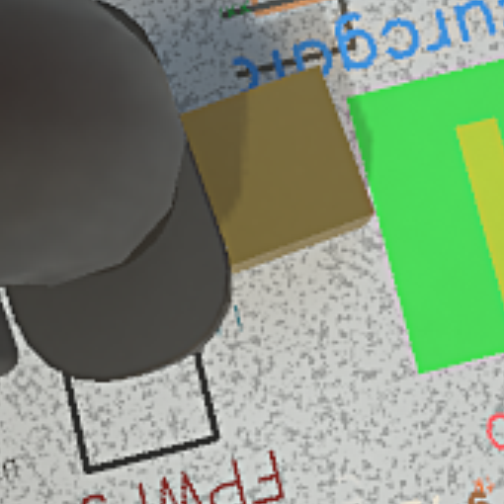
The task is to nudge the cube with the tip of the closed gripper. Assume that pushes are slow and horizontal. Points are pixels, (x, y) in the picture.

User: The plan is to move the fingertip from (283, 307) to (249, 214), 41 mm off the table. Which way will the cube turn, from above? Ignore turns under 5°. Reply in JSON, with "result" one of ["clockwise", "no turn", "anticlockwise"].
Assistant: {"result": "clockwise"}
